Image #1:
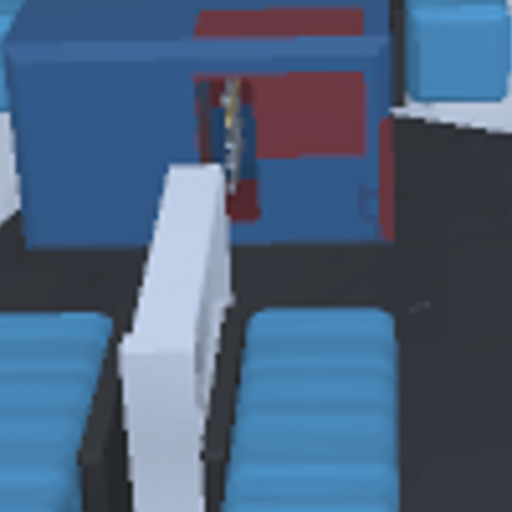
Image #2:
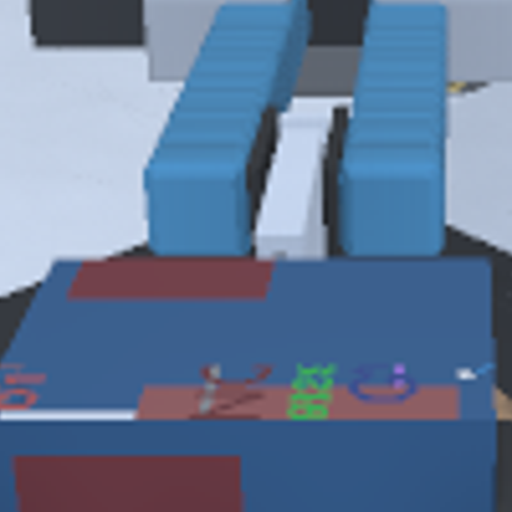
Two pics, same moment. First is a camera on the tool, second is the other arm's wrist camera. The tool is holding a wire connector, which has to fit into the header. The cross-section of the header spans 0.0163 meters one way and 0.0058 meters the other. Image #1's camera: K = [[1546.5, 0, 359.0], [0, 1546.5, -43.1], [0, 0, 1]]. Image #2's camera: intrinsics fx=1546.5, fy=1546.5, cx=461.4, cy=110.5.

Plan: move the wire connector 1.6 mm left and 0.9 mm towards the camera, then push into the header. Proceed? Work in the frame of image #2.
Yes. It's already straight, so go ahead.
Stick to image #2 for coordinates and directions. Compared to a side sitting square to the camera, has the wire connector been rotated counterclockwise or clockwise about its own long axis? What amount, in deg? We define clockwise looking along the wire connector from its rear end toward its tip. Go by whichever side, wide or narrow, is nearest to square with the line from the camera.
13 degrees clockwise
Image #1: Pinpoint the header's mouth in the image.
(228, 152)
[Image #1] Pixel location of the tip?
(201, 237)
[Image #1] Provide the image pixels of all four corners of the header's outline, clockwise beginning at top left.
(194, 80), (252, 79), (260, 221), (204, 222)
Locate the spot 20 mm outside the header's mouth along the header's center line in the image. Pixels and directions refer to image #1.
(209, 260)
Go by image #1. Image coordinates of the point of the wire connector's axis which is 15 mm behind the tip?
(184, 332)
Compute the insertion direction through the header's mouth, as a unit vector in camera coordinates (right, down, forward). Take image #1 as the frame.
[0.01, -0.36, 0.93]
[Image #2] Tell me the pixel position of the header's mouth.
(250, 365)
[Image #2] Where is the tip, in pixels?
(282, 301)
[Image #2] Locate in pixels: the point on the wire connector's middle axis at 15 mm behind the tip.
(295, 234)
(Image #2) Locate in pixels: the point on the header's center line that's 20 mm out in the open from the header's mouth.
(274, 263)
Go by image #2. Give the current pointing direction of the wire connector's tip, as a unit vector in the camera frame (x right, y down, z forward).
[0.01, 0.38, -0.93]
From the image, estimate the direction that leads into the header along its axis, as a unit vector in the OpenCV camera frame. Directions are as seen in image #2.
[0.00, 0.38, -0.92]
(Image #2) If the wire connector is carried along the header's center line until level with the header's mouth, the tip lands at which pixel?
(266, 376)
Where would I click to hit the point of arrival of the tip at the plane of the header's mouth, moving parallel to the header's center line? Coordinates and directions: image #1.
(215, 163)
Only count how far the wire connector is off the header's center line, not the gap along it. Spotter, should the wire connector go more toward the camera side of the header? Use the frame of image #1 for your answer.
Yes
